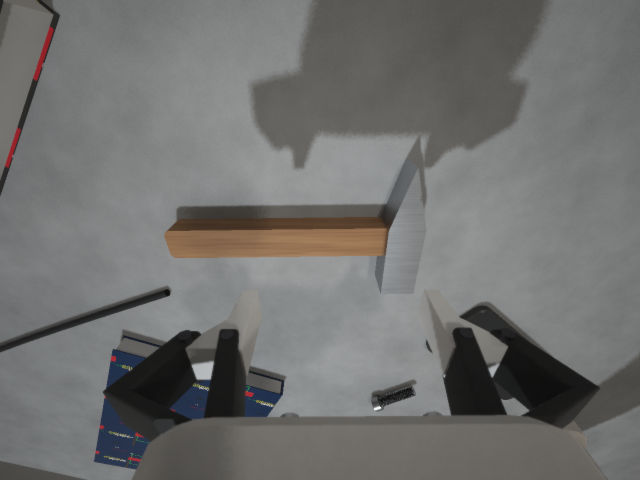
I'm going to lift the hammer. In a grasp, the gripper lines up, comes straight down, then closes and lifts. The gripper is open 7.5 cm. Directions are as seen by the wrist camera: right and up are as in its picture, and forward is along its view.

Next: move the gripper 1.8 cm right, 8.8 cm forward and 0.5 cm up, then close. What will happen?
A finger hits the hammer on the way in.
